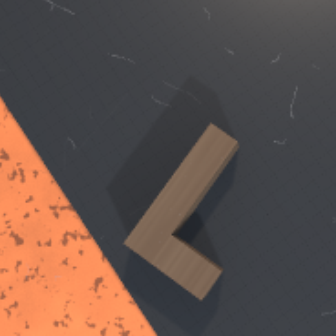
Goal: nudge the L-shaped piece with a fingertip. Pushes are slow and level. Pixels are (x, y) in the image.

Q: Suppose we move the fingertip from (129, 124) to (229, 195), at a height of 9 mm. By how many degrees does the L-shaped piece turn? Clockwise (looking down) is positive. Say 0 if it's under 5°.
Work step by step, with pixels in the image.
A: In the image, it goes mostly right.
The center of mass is at (185, 214).
The push's line passes above the center of mass.
Pushing right, above the center of mass, turns it clockwise.
Answer: 45
